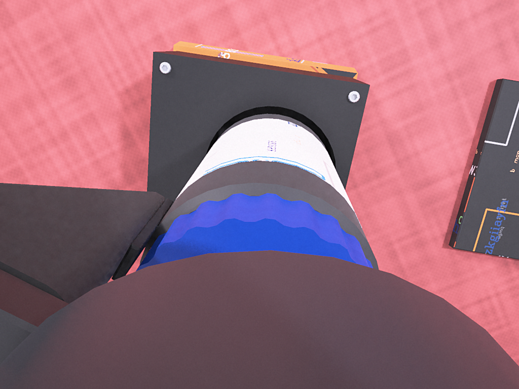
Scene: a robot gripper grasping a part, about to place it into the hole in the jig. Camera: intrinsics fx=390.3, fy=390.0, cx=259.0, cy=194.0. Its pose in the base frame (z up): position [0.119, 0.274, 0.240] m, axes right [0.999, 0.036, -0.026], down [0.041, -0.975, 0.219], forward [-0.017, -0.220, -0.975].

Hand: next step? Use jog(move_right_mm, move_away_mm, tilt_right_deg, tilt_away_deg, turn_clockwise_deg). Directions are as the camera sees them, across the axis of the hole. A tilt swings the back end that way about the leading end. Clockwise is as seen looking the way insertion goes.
jog(0.3, -0.5, 0, 0, 0)
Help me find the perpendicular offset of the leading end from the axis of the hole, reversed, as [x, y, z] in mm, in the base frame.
[0.3, 0.5, 0.1]
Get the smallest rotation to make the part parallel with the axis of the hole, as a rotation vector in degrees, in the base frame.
[0, 0, 0]
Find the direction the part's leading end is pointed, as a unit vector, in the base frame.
[0.02, 0.14, -0.99]
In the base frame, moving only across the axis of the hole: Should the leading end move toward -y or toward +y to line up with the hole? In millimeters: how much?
0.5 mm +y
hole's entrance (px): (269, 172)
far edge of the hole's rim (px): (265, 231)
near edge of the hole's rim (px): (274, 106)
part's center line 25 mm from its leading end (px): (266, 195)
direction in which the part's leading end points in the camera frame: [0.05, -0.35, 0.94]
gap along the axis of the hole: 2.4 mm
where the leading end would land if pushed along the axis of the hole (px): (268, 173)
